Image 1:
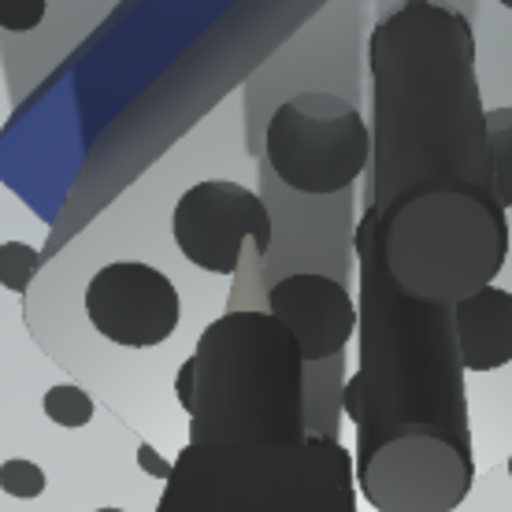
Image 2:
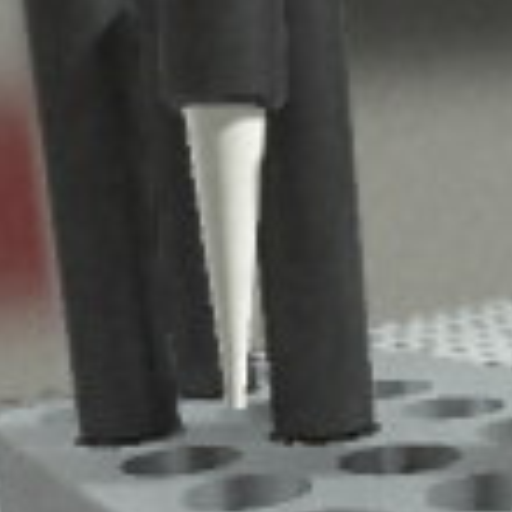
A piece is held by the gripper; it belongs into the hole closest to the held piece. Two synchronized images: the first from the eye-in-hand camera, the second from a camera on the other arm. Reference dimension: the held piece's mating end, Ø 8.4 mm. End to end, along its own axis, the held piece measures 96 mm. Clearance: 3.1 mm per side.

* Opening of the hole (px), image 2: (244, 492)
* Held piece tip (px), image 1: (249, 239)
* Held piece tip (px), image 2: (236, 408)
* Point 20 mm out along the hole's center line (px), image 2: (225, 304)
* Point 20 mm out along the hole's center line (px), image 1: (208, 287)
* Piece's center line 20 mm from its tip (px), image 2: (229, 221)
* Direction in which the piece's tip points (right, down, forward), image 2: [0.01, 0.99, 0.15]
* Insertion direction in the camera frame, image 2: [0.06, 0.98, 0.21]
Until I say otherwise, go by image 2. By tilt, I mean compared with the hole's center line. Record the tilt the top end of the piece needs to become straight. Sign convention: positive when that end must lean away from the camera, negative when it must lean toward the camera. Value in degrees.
-3°
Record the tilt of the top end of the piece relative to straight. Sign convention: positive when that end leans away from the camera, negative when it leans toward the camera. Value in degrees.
3°
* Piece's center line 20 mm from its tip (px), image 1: (248, 308)
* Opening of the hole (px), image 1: (221, 227)
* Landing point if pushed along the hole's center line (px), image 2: (243, 480)
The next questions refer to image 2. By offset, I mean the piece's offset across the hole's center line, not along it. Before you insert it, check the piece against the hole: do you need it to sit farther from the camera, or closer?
Closer
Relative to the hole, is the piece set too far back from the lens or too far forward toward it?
Too far back from the lens, 5.0 mm.
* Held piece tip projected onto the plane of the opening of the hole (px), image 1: (253, 216)
